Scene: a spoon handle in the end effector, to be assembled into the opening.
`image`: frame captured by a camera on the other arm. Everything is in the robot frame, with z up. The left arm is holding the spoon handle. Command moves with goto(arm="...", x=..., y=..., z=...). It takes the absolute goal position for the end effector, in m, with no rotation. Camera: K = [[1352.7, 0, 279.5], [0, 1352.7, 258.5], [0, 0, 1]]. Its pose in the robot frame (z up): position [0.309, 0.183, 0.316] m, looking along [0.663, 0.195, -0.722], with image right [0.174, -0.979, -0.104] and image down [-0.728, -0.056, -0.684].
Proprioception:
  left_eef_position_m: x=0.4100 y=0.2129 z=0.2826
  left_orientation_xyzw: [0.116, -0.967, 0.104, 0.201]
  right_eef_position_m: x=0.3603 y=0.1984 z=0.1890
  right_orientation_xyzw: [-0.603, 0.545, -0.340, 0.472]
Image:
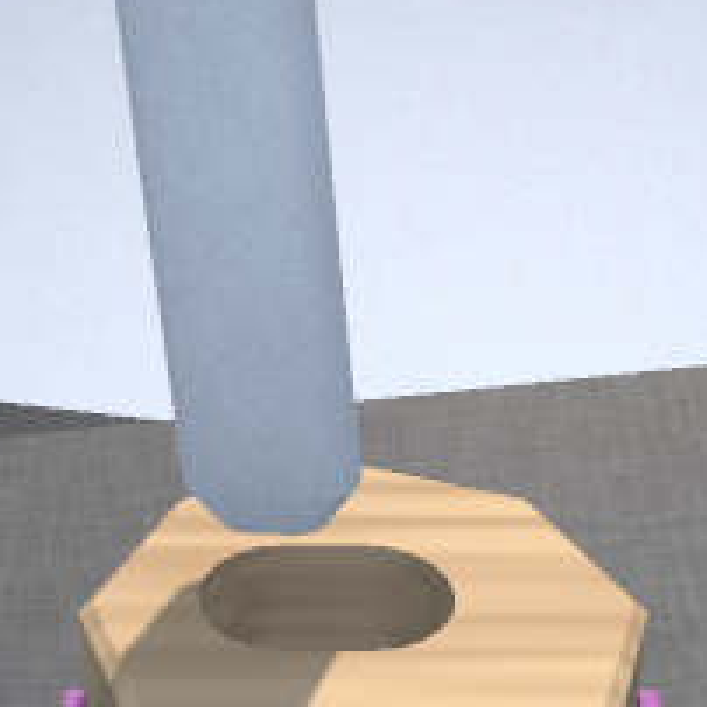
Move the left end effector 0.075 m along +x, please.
goto(arm="left", x=0.4850, y=0.2129, z=0.2826)
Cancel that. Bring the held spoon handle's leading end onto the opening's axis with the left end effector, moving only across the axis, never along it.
goto(arm="left", x=0.4084, y=0.2081, z=0.2833)
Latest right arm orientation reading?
[-0.603, 0.545, -0.340, 0.472]
